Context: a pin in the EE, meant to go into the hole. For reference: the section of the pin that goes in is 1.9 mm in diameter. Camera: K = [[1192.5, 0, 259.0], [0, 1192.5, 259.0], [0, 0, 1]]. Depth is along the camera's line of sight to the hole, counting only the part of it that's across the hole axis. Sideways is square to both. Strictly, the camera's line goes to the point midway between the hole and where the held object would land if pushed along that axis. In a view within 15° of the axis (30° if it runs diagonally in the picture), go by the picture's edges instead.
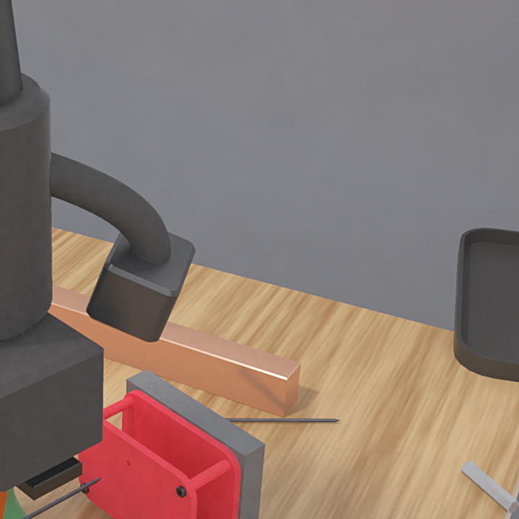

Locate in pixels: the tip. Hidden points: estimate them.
(101, 477)

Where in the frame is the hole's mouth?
(128, 463)

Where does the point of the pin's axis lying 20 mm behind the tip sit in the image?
(63, 498)

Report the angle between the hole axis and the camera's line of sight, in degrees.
58

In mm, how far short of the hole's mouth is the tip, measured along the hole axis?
14.9 mm

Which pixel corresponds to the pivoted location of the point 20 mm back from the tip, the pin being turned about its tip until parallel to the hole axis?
(64, 498)

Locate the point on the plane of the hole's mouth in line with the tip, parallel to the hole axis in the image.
(128, 463)

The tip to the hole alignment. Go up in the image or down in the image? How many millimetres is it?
0.2 mm down
